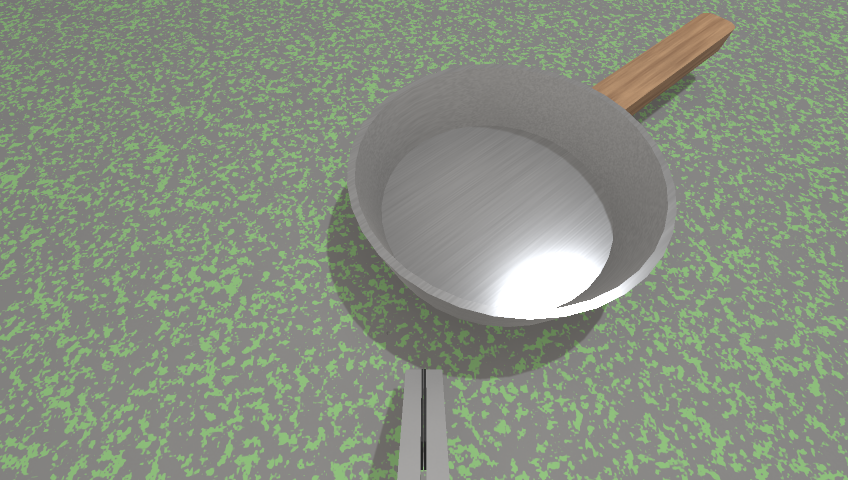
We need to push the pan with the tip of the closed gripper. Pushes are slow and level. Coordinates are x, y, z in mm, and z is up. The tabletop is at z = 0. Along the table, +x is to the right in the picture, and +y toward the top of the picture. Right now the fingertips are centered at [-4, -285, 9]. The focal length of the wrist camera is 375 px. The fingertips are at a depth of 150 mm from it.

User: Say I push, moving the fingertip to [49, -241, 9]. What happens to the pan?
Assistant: It slides, and turns counterclockwise by about 15° (seen from above).
